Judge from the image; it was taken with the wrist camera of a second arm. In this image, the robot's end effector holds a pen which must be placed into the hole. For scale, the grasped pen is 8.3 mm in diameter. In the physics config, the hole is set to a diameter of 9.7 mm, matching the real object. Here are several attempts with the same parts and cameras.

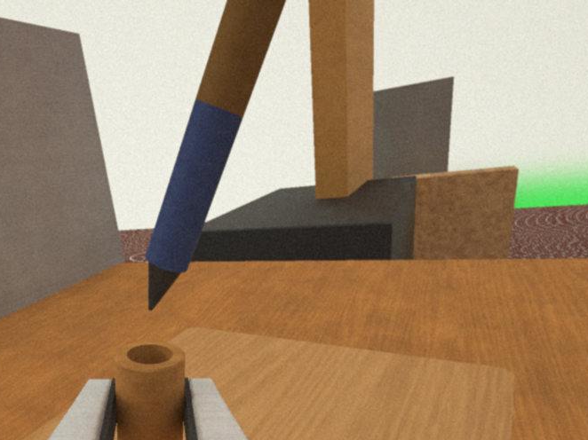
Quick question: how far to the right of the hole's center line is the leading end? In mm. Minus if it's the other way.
+0.1

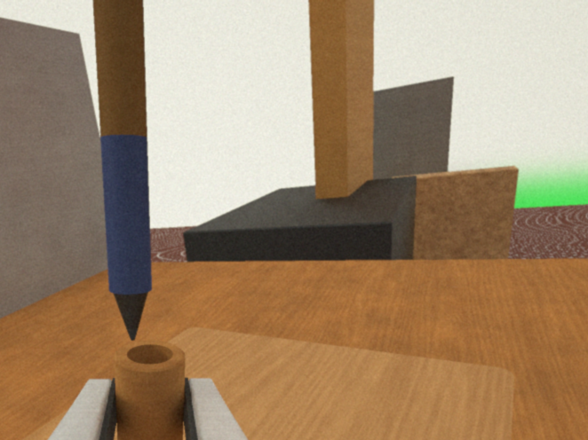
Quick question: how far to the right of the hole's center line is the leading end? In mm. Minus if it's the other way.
-3.5
